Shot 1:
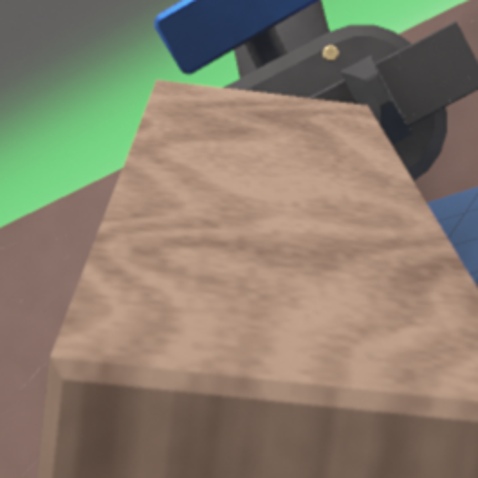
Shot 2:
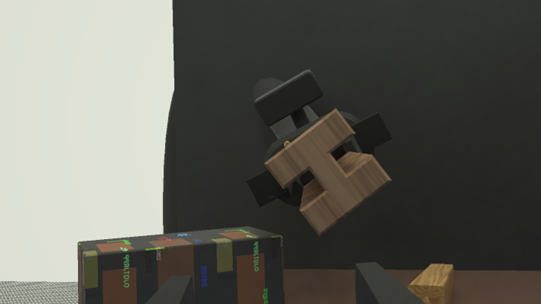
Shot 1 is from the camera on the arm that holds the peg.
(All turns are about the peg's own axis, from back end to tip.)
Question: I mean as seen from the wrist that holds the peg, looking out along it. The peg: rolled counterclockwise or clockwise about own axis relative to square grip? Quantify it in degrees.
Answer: 10 degrees clockwise
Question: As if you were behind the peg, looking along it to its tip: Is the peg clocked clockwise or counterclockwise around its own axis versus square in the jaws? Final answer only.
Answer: clockwise
